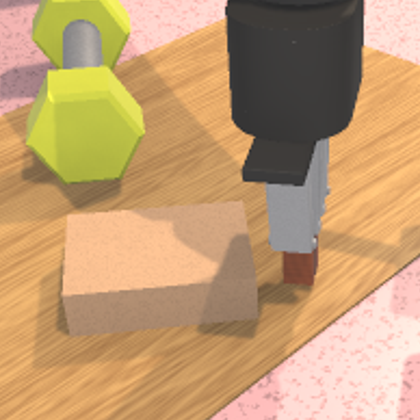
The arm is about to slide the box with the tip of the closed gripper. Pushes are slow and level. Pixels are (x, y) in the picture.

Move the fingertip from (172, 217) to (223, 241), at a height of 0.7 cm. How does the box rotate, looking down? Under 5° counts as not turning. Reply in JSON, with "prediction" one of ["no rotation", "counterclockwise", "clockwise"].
{"prediction": "clockwise"}
